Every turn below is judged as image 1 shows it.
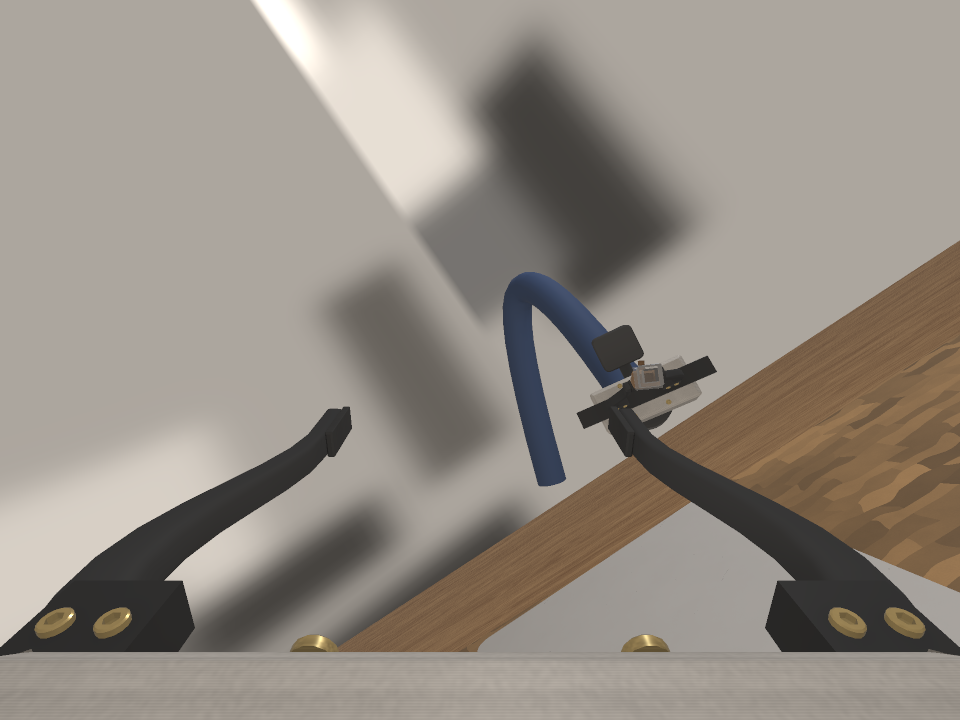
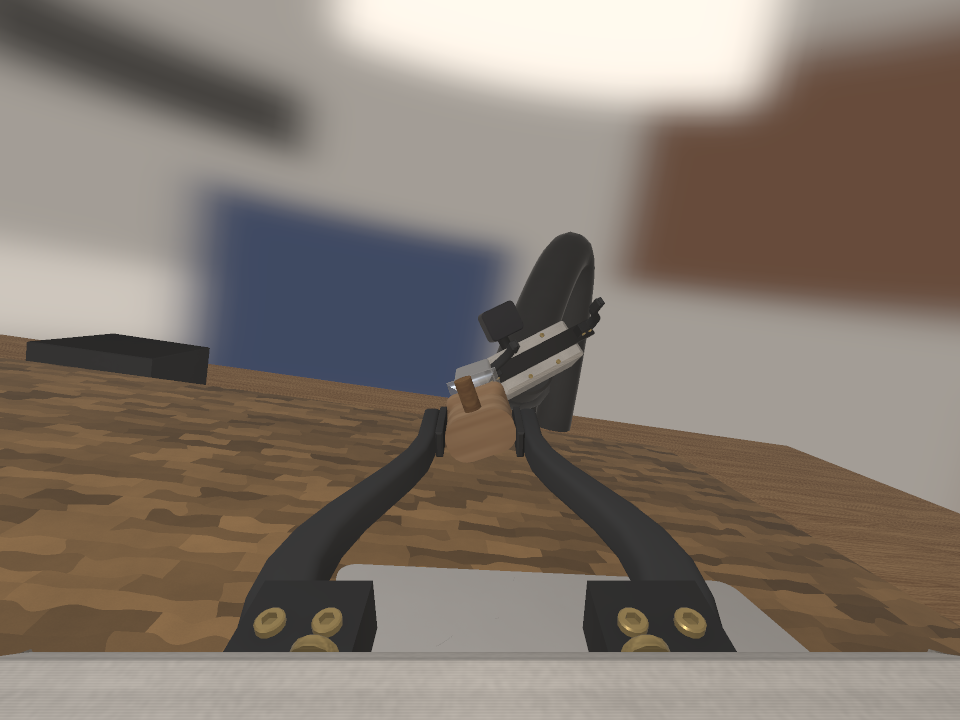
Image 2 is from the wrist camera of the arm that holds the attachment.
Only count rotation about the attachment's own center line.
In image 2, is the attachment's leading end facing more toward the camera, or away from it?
away
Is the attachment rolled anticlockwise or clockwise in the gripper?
clockwise
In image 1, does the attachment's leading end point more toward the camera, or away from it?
toward
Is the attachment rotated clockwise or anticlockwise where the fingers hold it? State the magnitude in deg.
clockwise, 19°
